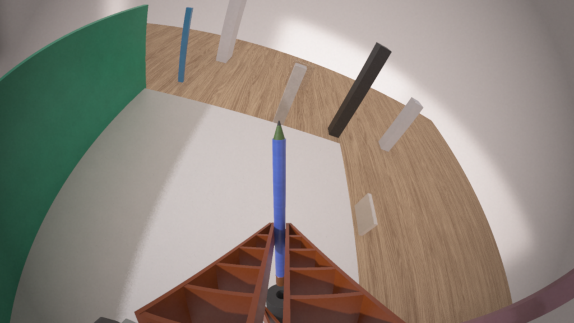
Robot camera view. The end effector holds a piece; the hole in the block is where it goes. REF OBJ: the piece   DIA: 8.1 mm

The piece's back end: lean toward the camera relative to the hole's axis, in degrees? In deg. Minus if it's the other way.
0

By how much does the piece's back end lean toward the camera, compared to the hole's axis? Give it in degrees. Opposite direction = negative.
0

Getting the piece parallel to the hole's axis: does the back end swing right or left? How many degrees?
right, 1°

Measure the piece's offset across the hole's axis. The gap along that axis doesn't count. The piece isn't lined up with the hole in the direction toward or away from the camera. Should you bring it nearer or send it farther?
Nearer

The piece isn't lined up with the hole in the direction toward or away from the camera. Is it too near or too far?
Too far
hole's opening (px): (281, 294)
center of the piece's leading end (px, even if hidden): (280, 283)
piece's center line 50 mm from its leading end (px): (279, 240)
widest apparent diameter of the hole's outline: 12 px
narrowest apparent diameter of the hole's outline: 9 px
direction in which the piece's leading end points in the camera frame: [-0.01, 0.95, 0.31]
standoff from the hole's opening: 11.4 mm
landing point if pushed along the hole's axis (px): (280, 291)
